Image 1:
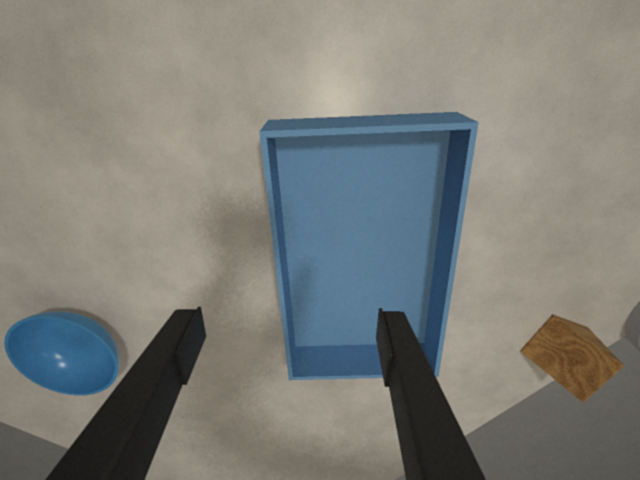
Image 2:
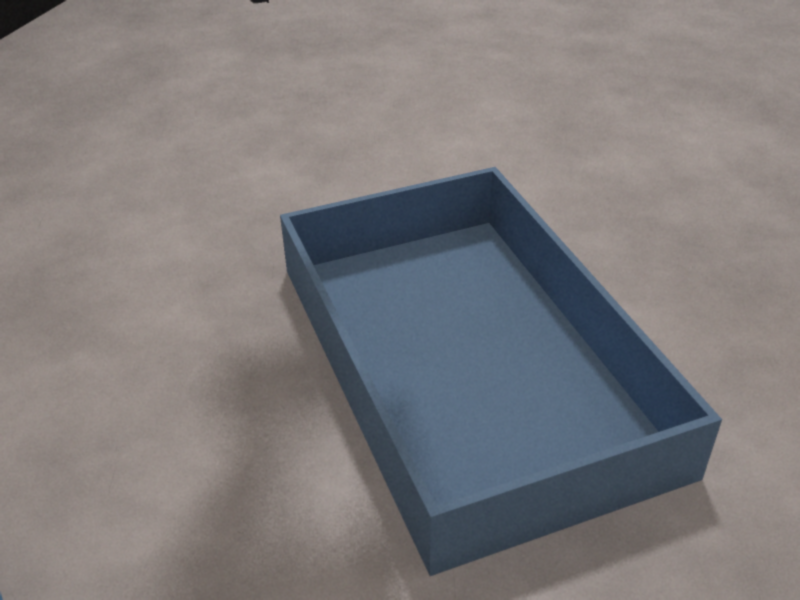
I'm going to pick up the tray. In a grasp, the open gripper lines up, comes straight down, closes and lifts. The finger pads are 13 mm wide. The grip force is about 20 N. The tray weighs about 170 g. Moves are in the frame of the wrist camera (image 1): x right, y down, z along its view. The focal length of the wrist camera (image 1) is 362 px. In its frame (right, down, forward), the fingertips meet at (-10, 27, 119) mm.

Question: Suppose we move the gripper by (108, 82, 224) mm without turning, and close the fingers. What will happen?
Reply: A finger hits the tray on the way in.
